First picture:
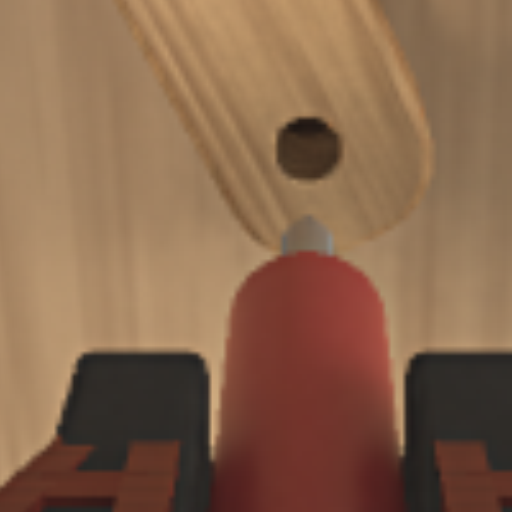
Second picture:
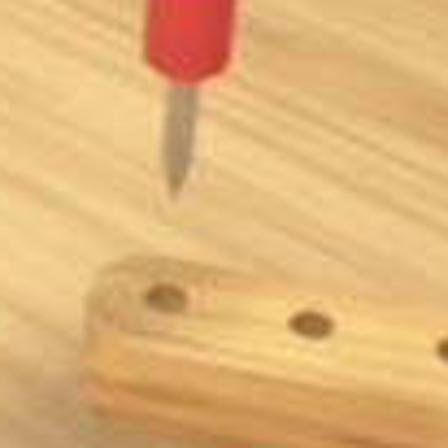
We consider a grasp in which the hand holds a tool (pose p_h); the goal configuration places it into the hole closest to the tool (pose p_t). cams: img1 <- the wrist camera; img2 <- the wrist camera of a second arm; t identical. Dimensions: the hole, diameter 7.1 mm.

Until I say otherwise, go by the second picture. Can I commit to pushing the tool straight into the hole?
Yes. It's lined up and straight, so push it straight in.

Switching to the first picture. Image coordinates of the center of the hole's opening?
[307, 150]

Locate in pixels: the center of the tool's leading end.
[307, 218]

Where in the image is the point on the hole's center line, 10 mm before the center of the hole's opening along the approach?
[307, 181]

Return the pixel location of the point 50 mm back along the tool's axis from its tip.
[307, 470]

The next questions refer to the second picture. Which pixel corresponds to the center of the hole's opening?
[167, 295]

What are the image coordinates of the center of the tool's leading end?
[173, 198]

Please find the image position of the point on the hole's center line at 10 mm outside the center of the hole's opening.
[172, 245]

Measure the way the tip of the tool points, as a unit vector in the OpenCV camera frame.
[-0.05, 0.85, 0.53]

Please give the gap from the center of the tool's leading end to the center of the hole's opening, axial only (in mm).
18.7 mm

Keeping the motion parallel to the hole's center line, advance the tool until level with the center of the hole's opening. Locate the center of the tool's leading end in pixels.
[164, 293]

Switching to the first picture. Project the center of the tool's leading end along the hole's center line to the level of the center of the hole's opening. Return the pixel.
[307, 157]
